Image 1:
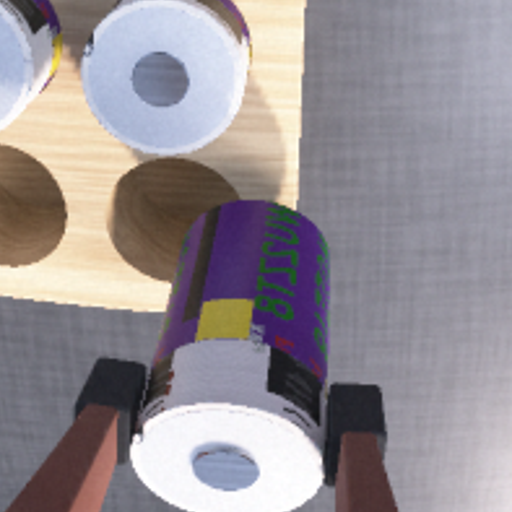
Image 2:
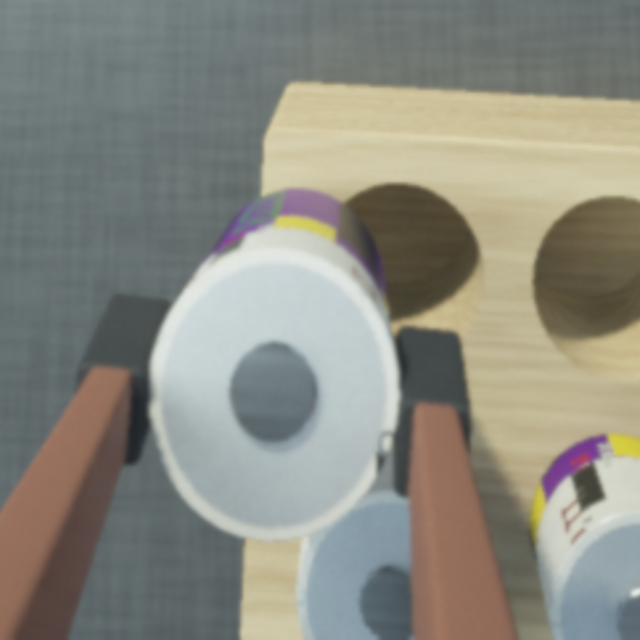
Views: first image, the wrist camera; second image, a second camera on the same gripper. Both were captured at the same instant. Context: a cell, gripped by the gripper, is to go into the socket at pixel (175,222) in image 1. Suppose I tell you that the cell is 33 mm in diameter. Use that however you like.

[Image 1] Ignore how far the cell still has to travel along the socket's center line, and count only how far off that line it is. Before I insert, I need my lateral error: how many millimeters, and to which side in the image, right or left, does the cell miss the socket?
19.5 mm, right
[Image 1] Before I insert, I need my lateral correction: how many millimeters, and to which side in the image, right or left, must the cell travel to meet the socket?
19.5 mm, left
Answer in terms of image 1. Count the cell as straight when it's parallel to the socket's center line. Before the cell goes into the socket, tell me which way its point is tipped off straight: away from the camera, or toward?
Toward
